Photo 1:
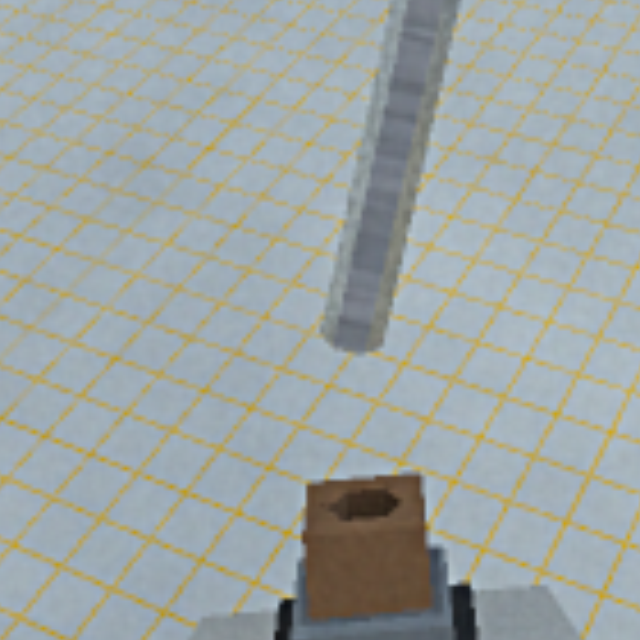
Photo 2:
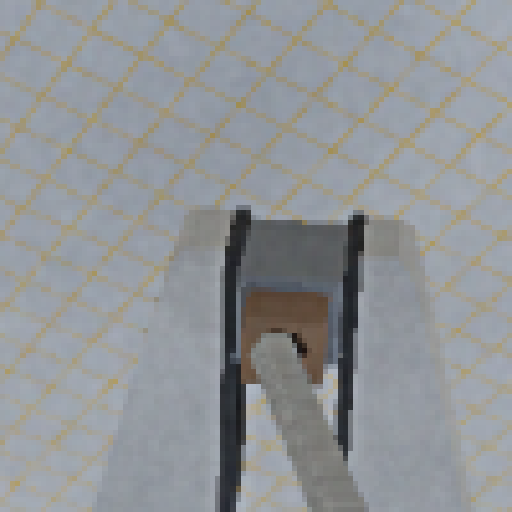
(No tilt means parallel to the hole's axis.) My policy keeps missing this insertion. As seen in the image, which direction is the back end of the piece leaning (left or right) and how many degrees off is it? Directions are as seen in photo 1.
Right, 16 degrees
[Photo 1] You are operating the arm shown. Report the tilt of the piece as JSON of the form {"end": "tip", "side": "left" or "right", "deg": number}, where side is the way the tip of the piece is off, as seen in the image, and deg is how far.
{"end": "tip", "side": "left", "deg": 16}
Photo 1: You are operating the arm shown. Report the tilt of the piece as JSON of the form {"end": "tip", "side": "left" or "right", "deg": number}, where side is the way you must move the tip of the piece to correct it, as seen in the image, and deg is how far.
{"end": "tip", "side": "right", "deg": 16}
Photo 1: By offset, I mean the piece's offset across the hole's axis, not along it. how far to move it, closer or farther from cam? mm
closer, 6.0 mm
